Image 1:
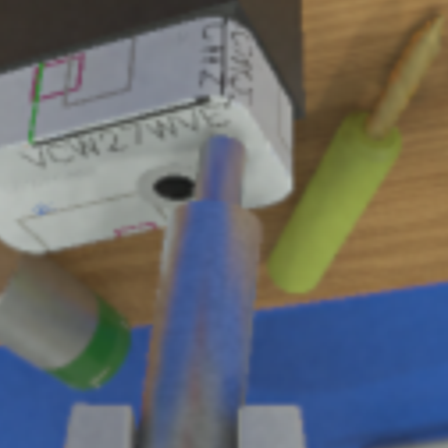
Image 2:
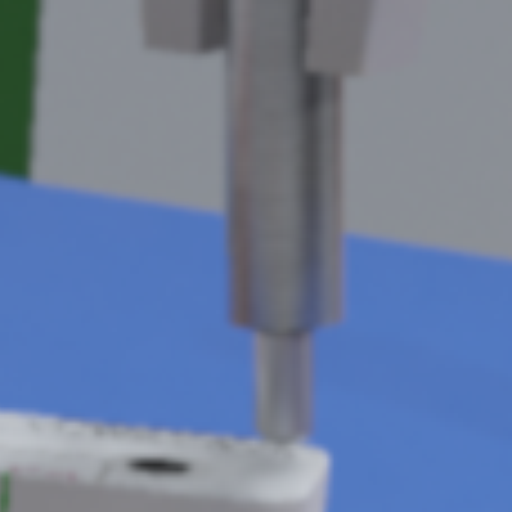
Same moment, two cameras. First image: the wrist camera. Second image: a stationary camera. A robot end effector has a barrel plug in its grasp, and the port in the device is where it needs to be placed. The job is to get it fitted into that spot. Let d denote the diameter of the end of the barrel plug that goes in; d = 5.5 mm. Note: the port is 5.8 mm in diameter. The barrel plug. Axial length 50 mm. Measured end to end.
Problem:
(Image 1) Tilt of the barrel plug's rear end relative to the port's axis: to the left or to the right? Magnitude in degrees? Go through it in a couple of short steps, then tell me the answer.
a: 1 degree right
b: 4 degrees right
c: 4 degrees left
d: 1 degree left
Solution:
Tip at (224, 144)
30 mm back along its center line: (195, 382)
If it were straight, that would be at (219, 379)
The difference has a component of 22.8 px to the left
At about 9.79 px/mm, that's 22.8 / 9.79 = 2.3 mm
Its rear end leans asin(2.3 / 30) = 4° that way, so its tip points to the right
Final answer: c
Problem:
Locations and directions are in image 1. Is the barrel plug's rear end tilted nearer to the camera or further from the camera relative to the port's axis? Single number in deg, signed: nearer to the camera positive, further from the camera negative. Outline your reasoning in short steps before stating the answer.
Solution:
Tip at (224, 144)
30 mm back along its center line: (195, 382)
If it were straight, that would be at (219, 379)
The difference has a component of 4.9 px further from the camera
At about 4.01 px/mm, that's 4.9 / 4.01 = 1.2 mm
Its rear end leans asin(1.2 / 30) = 2° that way, so its tip points nearer to the camera
Final answer: -2
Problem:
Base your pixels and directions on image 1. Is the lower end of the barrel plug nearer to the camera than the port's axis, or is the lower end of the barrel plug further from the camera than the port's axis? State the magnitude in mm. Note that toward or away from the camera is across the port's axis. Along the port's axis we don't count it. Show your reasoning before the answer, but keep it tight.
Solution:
Image 1: tip at (224, 144), port at (176, 187)
Image 2: tip at (285, 439), port at (158, 466)
Let g be the gap along the axis, d the offset away from image 1's camera, and s the offset to the right in image 1
s ≈ 5.6 mm
In image 1 it looks -5.4 mm out along the axis: 0.83 g + 0.56 d - 0.01 s = -5.4
In image 2 it looks 3.2 mm out along the axis: 0.97 g - 0.19 d - 0.13 s = 3.2
Solving: g = 1.7 mm, d = -12.0 mm
Final answer: 12.0 mm nearer
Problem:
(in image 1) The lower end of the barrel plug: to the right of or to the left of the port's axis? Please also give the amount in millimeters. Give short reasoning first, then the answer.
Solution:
Tip at (224, 144), port at (176, 187)
Gap along the axis ≈ 1.7 mm
Pushed straight in, it lands at (224, 132)
Its miss has a component of 46.2 px to the right
Scale that way ≈ 8.27 px/mm
Offset = 46.2 / 8.27 = 5.6 mm
Final answer: 5.6 mm right
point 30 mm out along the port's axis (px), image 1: (165, 407)
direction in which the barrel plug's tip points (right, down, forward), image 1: [0.08, -0.86, 0.51]
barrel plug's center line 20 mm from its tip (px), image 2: (284, 220)
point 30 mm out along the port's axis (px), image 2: (183, 132)
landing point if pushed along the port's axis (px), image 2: (283, 457)
